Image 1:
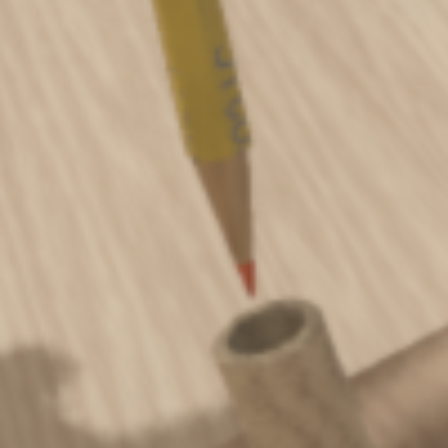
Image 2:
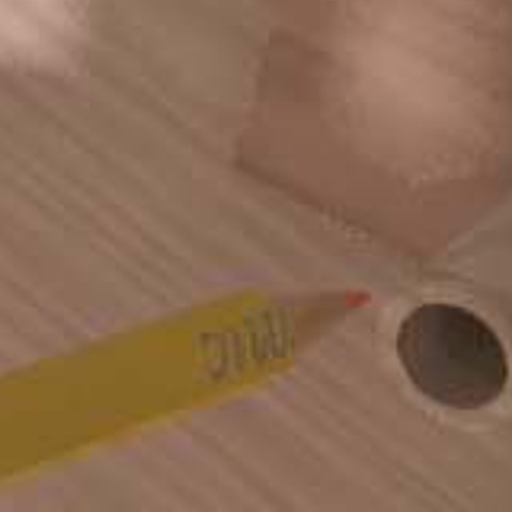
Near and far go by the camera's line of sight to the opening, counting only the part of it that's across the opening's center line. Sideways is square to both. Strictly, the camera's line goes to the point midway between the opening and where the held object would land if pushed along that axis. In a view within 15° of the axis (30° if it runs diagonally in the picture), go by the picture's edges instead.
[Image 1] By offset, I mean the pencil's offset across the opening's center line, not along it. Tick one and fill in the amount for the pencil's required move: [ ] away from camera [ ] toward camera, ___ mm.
Toward camera, 7 mm
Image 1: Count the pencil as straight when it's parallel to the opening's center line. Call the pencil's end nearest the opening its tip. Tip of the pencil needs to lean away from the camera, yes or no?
Yes
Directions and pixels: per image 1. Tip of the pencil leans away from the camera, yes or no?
No
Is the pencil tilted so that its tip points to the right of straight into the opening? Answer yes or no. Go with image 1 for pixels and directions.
no
